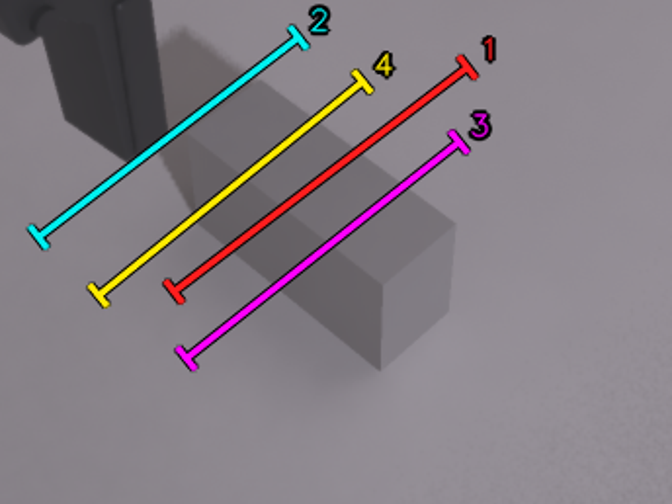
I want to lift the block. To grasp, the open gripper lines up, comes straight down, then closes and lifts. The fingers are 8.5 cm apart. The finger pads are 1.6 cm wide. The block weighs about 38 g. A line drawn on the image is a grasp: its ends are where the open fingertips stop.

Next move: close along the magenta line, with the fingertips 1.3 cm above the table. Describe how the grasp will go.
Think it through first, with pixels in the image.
Open fingertips: [186, 358] and [459, 142]
Way in: clear.
The fingers overlap it by 1.9 cm from their tips.
Width at the pads: 2.1 cm
Once gripped, the pads press on it head-on.
Weight: about 38 g
Center of mass: [319, 223], 0.4 cm horizontally from the middle of where it's gripped
The pads can hold that.
Answer: It's held firmly, and lifts cleanly.
